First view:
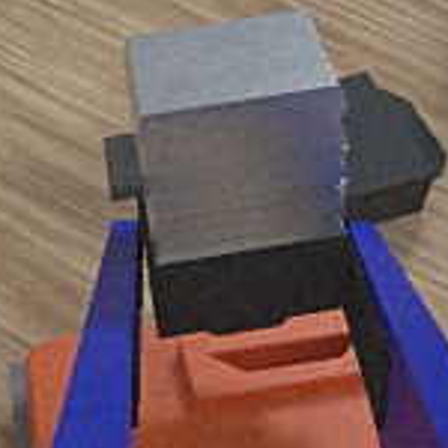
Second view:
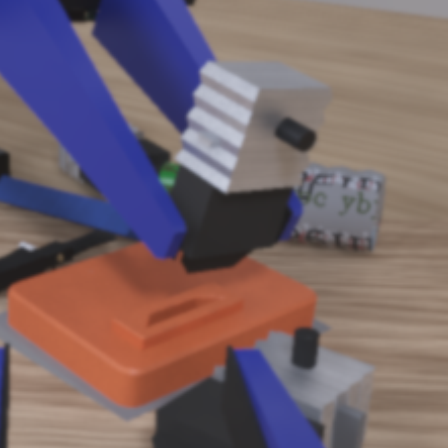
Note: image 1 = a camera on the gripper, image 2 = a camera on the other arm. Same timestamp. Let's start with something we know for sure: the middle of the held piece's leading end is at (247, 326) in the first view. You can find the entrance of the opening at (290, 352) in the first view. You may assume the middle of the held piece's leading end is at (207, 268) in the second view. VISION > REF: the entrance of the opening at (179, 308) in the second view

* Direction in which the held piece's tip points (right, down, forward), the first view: [0.10, 0.78, 0.62]
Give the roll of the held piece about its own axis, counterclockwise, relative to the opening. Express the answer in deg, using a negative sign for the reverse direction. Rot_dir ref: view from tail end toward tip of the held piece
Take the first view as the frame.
-4
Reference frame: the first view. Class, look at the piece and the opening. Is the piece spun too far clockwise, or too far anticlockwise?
clockwise
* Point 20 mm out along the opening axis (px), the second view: (187, 237)
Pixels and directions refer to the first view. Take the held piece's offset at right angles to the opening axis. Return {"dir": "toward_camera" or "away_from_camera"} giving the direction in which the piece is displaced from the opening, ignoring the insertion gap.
{"dir": "toward_camera"}
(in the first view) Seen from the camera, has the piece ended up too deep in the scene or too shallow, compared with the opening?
Too shallow
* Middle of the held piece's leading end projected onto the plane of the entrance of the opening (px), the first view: (242, 358)
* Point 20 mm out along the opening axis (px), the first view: (308, 279)
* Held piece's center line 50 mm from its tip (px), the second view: (267, 84)
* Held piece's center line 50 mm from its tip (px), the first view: (229, 74)
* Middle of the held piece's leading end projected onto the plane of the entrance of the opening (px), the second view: (203, 299)
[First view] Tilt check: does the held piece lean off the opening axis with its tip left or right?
Right
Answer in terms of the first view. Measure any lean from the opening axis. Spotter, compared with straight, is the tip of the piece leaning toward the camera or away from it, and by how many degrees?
Toward the camera, 2°
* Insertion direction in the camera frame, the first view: [-0.04, 0.73, 0.68]
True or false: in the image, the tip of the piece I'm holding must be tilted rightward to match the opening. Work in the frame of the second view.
True
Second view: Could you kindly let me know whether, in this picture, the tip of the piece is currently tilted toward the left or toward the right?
The tip is tilted toward the left.
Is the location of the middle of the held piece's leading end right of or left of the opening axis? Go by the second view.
Right
